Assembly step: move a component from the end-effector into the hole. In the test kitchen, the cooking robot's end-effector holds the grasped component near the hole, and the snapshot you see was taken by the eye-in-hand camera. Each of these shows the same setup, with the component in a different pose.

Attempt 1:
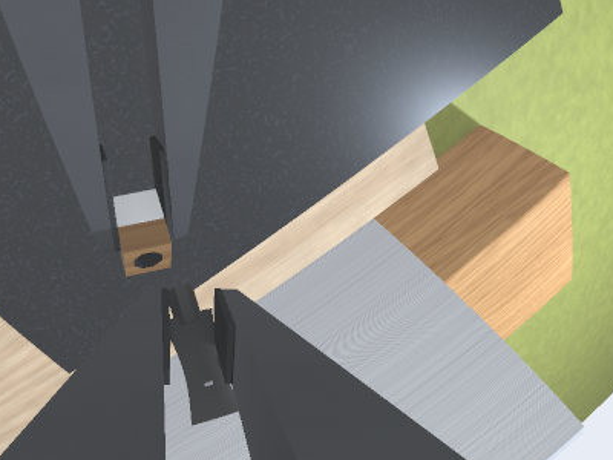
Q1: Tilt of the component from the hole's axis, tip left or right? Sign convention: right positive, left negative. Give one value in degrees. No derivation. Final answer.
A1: -1
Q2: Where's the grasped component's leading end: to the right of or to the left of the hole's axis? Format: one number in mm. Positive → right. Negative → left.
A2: 7
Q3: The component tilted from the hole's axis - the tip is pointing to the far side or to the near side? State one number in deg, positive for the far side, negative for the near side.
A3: -12

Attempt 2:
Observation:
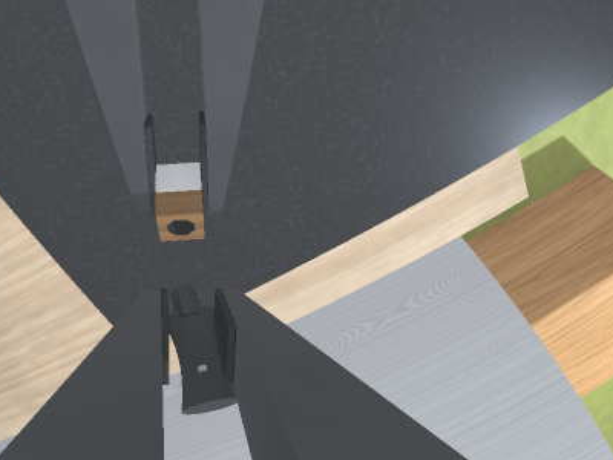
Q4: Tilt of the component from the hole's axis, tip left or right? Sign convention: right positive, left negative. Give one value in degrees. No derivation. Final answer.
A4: -9
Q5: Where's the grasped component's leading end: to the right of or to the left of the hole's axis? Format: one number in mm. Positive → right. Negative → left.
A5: 0
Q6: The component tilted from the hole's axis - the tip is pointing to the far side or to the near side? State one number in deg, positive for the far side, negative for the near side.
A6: 14

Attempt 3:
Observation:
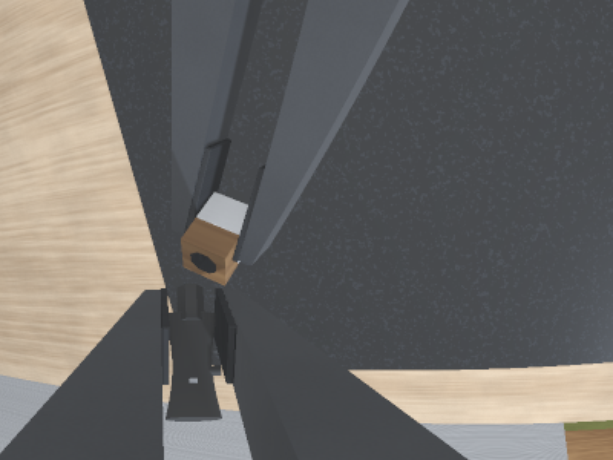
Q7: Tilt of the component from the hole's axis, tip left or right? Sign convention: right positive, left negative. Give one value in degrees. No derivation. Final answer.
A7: -31
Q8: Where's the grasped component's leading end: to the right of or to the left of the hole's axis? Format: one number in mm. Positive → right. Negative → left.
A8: 1
